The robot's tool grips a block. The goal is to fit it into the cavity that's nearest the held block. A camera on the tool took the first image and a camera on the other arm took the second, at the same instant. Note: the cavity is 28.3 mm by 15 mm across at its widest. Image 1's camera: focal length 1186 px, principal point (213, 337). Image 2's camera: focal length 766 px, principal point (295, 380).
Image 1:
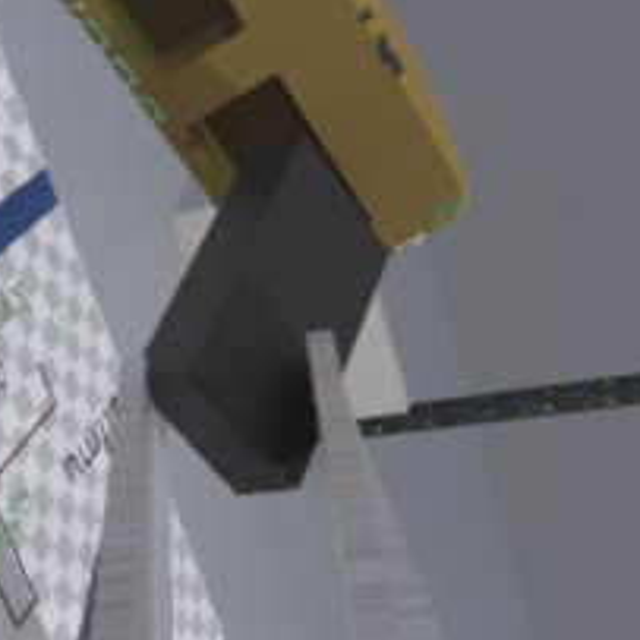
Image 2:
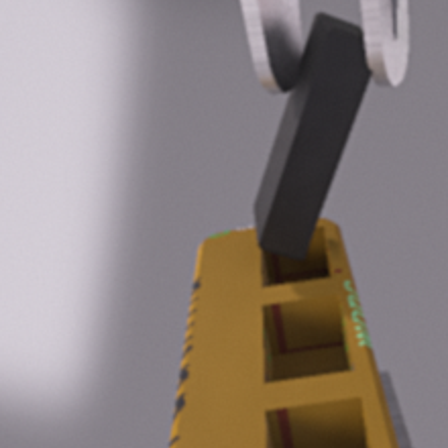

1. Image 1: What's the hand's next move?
Tilt the block's tail end 24.6° to the right and 11.1° nearer to the camera, pivoting on its tip. Turn it 2.2° clockwise, as seen from its tail end. Move the block 5 mm to the left and 3 mm nearer to the camera. Then push it straight in.
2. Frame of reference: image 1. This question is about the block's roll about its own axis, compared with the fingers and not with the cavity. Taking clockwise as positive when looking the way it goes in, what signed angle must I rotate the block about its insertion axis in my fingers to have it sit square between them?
29.1°
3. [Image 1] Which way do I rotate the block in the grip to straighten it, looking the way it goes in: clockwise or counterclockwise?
clockwise
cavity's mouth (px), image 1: (282, 176)
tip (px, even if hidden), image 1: (322, 199)
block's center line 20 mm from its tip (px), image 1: (277, 297)
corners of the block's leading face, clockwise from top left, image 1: (258, 151), (305, 135), (383, 245), (337, 257)
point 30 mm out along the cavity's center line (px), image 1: (299, 289)
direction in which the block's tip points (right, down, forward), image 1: [0.35, -0.73, 0.59]
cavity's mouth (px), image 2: (294, 254)
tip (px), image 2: (275, 235)
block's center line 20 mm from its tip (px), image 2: (305, 148)
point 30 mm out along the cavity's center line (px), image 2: (273, 114)
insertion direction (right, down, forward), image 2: [0.14, 0.83, 0.54]
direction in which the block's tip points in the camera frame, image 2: [-0.32, 0.81, 0.48]
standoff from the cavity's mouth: 3 mm
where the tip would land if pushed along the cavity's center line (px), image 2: (278, 248)
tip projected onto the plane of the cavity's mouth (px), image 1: (320, 189)
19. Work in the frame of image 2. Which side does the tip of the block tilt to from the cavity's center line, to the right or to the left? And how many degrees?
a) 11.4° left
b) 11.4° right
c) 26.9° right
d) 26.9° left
d
